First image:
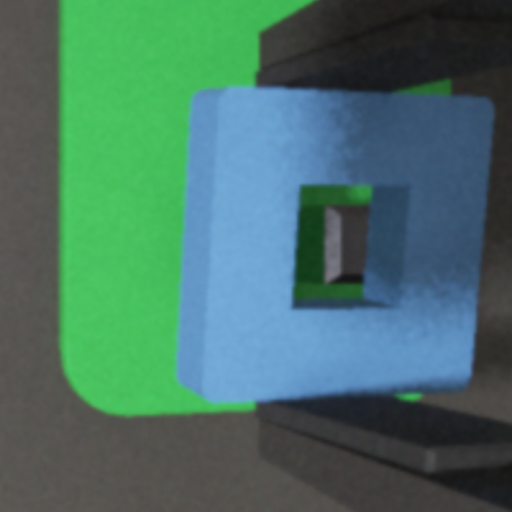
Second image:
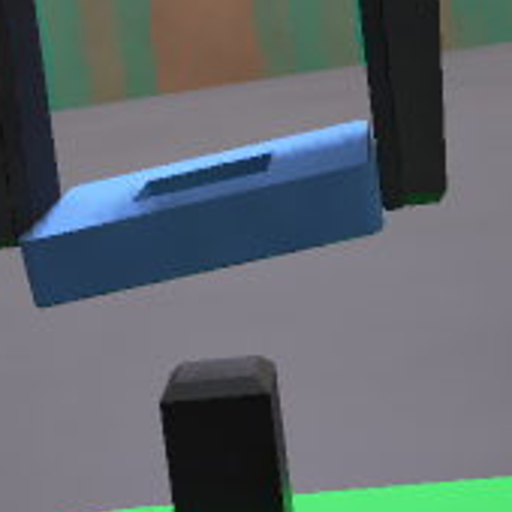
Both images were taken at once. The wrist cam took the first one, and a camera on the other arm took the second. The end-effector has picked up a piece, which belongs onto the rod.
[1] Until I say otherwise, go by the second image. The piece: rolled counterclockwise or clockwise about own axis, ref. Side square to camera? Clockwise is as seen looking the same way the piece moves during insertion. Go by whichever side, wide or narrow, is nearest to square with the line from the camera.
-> clockwise
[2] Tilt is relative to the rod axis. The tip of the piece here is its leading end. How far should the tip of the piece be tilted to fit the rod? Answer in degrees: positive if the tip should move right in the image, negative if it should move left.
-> -7°
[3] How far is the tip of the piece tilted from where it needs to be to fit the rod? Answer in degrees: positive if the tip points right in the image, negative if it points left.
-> +7°
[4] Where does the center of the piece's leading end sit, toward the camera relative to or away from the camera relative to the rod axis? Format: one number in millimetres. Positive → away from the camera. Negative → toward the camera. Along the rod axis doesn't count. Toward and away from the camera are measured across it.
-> 15
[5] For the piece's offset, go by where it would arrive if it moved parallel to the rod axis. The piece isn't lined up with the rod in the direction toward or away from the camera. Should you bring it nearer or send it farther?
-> Nearer
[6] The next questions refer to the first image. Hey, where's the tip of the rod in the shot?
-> (366, 244)
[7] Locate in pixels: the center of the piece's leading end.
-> (315, 240)
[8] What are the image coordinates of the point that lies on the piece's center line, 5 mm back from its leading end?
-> (339, 245)
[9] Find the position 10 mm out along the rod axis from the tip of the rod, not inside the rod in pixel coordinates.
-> (415, 244)
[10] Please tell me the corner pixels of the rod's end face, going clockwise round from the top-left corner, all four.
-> (340, 215), (391, 215), (391, 273), (340, 273)
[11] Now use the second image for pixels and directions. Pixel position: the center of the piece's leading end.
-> (220, 238)
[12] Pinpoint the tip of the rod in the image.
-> (217, 368)
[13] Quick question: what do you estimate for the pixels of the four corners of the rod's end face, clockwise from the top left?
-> (181, 362), (258, 355), (254, 375), (173, 383)
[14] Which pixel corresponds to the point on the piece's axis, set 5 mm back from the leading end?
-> (209, 195)
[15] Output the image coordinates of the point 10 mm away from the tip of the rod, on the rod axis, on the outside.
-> (205, 274)
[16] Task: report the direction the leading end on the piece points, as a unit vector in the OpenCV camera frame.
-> [0.24, 0.97, 0.09]
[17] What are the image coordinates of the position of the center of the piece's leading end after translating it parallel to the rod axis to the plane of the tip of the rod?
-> (232, 333)
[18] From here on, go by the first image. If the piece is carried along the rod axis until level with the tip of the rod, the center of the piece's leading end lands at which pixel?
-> (269, 240)
